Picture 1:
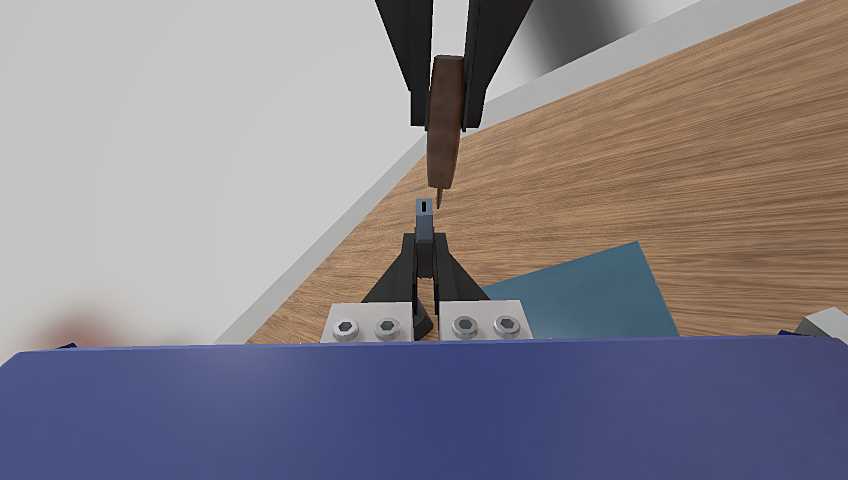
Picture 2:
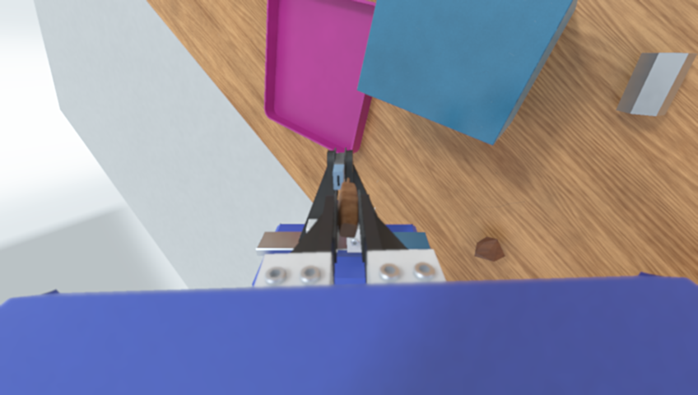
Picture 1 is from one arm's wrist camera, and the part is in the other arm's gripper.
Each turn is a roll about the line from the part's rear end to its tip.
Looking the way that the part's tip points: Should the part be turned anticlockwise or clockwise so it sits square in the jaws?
anticlockwise

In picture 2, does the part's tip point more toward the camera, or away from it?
away

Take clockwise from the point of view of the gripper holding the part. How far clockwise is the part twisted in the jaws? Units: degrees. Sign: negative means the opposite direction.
13
